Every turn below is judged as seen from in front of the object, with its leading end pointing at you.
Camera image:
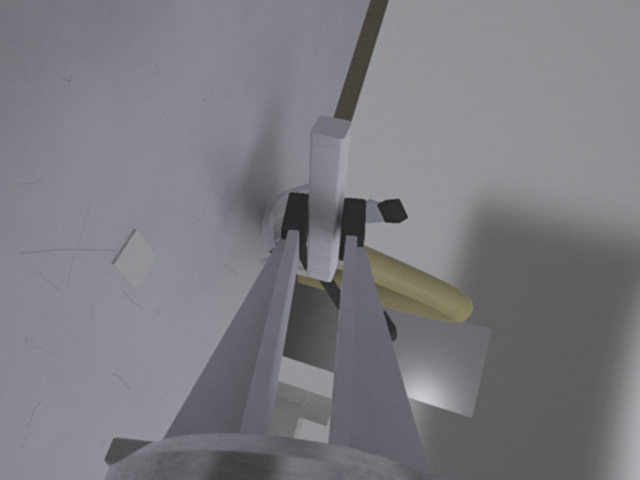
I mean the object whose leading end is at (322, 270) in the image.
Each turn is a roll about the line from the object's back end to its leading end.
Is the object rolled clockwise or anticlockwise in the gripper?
anticlockwise
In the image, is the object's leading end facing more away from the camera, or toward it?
away
